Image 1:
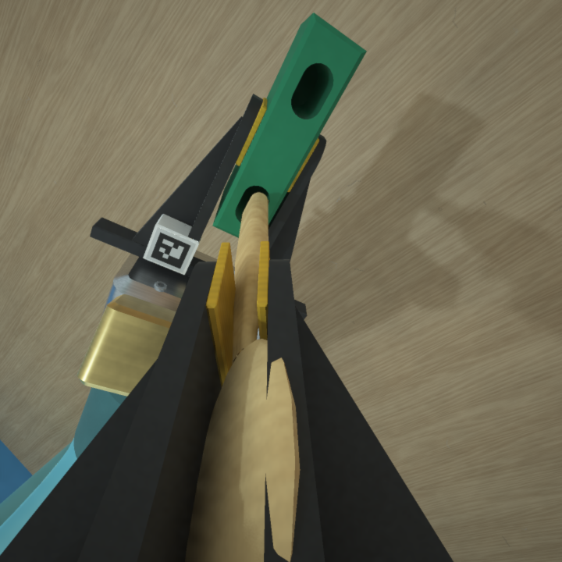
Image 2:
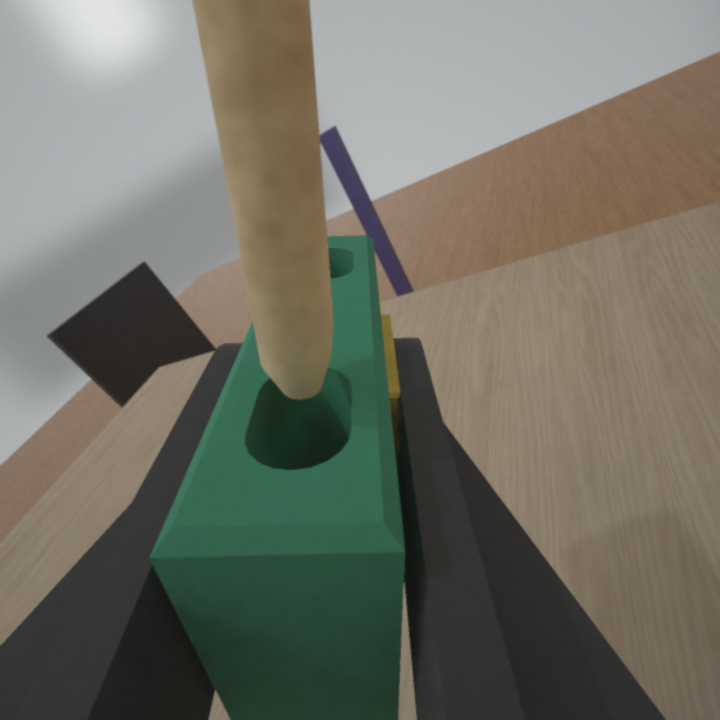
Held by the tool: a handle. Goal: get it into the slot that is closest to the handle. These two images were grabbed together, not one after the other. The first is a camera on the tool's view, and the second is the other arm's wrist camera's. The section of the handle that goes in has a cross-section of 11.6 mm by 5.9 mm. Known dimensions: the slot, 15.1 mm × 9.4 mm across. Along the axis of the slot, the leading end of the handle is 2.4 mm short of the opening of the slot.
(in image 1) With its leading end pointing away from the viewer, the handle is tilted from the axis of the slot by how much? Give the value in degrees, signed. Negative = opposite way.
0

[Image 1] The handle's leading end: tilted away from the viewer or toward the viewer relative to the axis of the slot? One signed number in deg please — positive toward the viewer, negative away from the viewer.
0

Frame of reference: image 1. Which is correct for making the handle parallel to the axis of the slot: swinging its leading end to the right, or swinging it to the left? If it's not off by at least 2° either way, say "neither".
neither

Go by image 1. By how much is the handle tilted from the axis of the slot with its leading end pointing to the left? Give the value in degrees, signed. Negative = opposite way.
0

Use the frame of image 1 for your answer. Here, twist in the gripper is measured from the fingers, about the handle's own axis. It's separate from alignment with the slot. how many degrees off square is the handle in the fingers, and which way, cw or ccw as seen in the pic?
30° cw

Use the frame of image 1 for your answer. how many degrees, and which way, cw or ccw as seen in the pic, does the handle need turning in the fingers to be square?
30° ccw

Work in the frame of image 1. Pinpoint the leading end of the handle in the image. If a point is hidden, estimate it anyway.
(255, 204)

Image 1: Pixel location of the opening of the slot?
(252, 206)

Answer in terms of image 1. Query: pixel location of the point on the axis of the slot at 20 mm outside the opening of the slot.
(250, 230)

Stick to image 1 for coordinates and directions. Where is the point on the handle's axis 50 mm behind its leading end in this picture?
(248, 288)

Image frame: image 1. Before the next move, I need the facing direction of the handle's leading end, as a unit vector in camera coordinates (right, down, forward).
[-0.03, -0.55, 0.83]

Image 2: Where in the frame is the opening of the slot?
(302, 409)

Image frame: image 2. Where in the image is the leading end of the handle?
(304, 376)

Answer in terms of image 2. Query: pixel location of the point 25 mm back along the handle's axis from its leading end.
(264, 56)

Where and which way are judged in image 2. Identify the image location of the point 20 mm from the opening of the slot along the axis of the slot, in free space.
(271, 186)

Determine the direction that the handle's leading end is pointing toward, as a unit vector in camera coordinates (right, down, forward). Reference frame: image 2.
[0.03, 0.84, 0.55]

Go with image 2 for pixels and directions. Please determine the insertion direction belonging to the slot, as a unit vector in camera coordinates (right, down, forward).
[0.03, 0.84, 0.54]

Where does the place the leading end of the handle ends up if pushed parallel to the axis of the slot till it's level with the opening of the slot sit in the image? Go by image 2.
(306, 396)

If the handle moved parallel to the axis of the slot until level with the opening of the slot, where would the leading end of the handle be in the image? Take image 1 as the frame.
(255, 201)

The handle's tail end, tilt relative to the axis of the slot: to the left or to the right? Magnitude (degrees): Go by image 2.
0°
